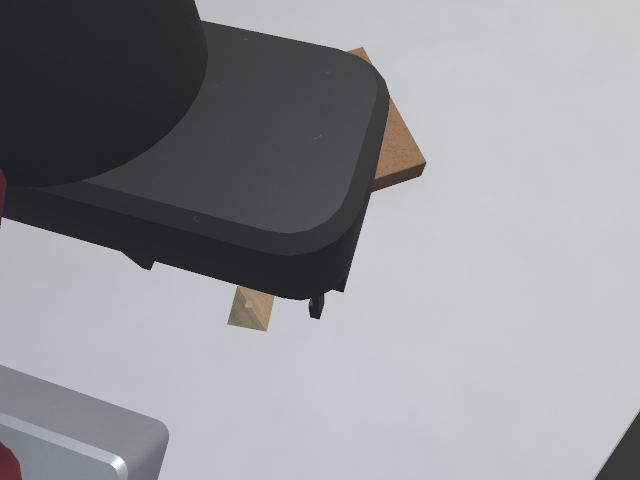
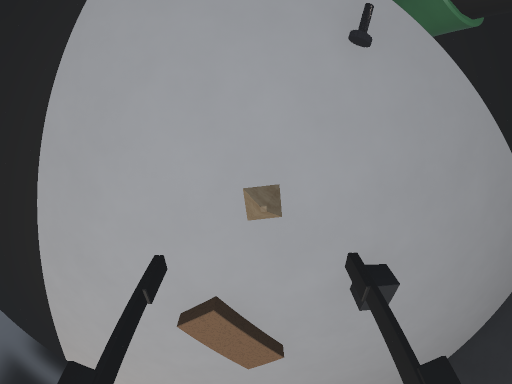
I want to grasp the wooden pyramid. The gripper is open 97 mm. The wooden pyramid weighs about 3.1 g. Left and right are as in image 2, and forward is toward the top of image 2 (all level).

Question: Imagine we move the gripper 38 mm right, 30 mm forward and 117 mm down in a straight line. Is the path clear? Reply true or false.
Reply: false
